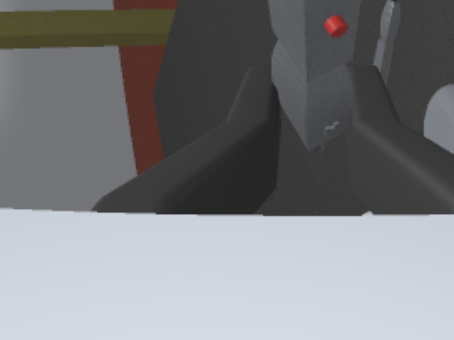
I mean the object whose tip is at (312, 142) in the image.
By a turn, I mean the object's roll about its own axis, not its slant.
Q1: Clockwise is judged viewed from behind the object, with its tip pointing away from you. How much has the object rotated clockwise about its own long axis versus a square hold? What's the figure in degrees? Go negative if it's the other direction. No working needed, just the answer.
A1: -30
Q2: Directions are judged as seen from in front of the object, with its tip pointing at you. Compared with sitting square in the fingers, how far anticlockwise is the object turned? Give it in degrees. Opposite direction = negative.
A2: -30
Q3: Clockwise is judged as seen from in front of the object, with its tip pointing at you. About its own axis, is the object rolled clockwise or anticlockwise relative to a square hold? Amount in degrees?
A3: clockwise, 30°
